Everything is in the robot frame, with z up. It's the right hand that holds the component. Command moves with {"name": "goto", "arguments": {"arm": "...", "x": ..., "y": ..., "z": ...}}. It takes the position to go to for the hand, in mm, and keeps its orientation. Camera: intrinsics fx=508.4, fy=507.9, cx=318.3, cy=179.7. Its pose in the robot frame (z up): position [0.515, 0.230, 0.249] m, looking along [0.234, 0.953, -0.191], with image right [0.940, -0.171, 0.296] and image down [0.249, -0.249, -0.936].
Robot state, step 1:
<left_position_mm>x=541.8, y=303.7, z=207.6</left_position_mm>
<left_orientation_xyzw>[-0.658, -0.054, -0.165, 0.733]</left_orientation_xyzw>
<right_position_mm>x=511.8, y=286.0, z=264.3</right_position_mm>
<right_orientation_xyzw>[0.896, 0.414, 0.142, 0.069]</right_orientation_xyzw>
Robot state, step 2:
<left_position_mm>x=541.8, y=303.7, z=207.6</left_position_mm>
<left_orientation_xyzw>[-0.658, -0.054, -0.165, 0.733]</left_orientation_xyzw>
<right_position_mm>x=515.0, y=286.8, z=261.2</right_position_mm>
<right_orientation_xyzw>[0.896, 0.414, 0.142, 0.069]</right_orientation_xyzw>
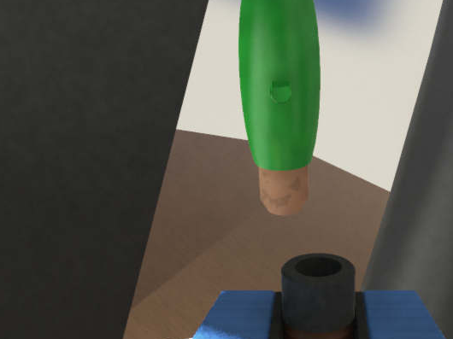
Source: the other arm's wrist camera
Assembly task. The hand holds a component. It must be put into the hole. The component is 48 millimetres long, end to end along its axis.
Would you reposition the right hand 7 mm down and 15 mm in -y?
{"name": "goto", "arguments": {"arm": "right", "x": 515.0, "y": 271.8, "z": 254.2}}
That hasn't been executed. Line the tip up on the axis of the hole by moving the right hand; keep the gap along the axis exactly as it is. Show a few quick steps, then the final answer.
Now at x=515.0, y=286.8, z=261.2
Move by x=5.0, y=5.6, z=1.6
x: 515.0 + 5.0 = 520.0
y: 286.8 + 5.6 = 292.4
z: 261.2 + 1.6 = 262.8
So: {"name": "goto", "arguments": {"arm": "right", "x": 520.0, "y": 292.4, "z": 262.8}}
